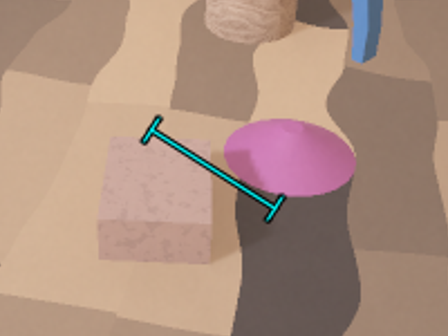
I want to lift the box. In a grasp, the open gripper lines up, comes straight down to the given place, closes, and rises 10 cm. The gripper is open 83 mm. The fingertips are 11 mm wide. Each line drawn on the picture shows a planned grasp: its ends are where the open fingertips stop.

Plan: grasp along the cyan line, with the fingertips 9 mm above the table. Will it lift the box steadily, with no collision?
No
